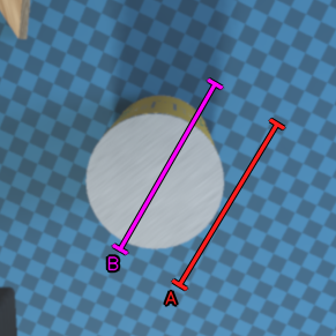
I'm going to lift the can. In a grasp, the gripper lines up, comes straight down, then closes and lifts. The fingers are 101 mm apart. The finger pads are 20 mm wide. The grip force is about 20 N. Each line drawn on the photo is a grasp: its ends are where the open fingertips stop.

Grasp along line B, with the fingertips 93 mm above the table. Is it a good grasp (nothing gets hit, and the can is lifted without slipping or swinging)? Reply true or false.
true
